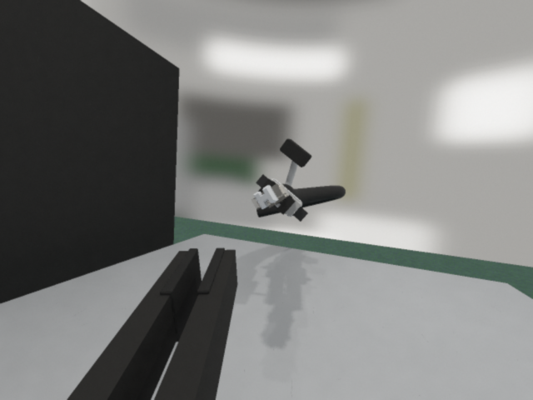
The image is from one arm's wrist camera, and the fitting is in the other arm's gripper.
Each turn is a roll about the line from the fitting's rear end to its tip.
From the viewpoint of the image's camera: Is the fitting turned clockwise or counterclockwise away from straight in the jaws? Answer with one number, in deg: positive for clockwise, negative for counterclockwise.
18
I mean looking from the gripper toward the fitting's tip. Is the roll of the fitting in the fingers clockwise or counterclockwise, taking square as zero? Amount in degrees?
Counterclockwise, 18°
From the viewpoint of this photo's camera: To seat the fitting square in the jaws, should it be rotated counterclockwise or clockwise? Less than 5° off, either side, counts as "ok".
Counterclockwise
